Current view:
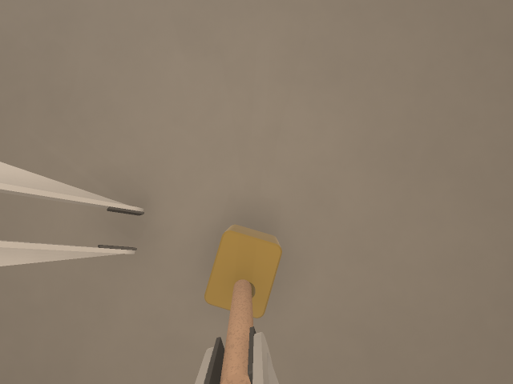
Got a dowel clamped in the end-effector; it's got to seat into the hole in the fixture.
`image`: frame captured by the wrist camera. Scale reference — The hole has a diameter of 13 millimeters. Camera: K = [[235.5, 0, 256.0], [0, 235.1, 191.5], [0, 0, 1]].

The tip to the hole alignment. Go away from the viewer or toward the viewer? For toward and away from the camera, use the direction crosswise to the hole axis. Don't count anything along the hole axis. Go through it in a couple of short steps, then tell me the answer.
Tip at (242, 288), hole at (246, 290)
Gap along the axis ≈ 2.4 mm
Pushed straight in, it lands at (242, 287)
Its miss has a component of 3.2 px toward the viewer
Scale that way ≈ 1.47 px/mm
Offset = 3.2 / 1.47 = 2.2 mm
Answer: Away

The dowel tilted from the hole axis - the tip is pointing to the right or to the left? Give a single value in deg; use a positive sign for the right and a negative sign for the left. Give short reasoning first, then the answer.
Tip at (242, 288)
50 mm back along its center line: (240, 331)
If it were straight, that would be at (235, 329)
The difference has a component of 5.5 px to the right
At about 2.15 px/mm, that's 5.5 / 2.15 = 2.6 mm
Its back end leans asin(2.6 / 50) = 3° that way, so its tip points to the left
Answer: -3
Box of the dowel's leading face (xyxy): [233, 279, 251, 297]
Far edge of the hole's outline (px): (244, 300)
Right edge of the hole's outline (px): (255, 292)
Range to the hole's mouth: 17.6 cm
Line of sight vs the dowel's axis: 22°
